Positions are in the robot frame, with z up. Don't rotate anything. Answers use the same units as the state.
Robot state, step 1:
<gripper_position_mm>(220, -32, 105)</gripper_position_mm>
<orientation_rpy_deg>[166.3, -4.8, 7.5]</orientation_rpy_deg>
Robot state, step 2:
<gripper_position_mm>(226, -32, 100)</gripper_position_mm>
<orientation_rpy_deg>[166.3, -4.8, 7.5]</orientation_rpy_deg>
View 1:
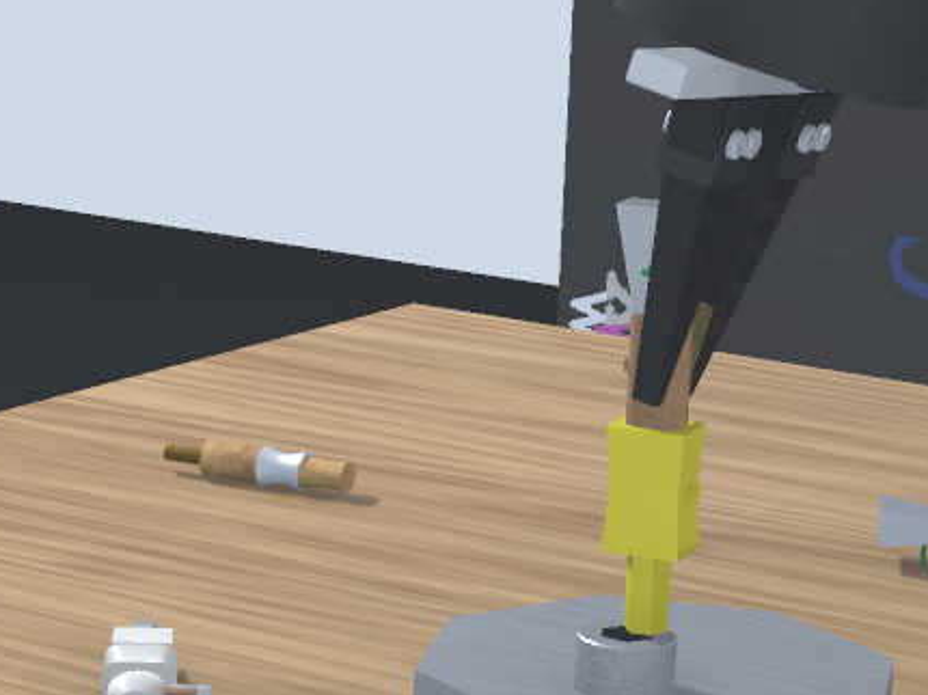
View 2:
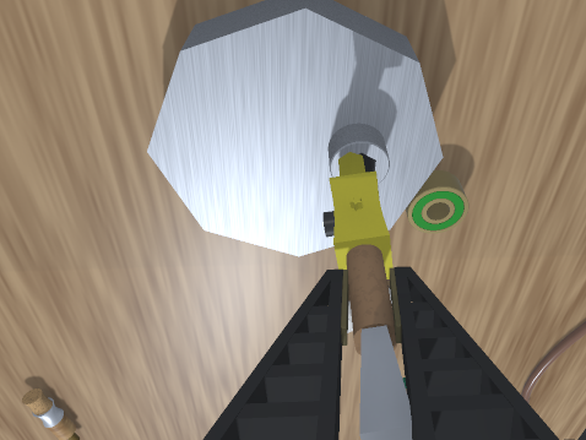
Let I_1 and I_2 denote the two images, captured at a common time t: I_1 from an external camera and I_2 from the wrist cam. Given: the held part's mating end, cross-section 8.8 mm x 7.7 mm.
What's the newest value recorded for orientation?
[166.3, -4.8, 7.5]
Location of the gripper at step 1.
(220, -32, 105)
